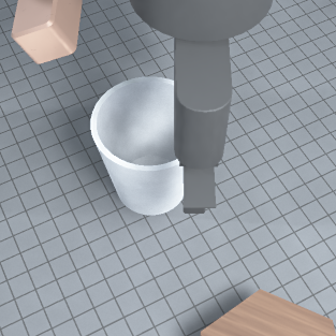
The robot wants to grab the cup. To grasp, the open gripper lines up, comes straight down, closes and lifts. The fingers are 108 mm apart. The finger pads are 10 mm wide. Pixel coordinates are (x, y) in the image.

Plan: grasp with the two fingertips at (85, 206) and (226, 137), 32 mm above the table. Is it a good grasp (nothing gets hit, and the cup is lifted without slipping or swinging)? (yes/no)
yes
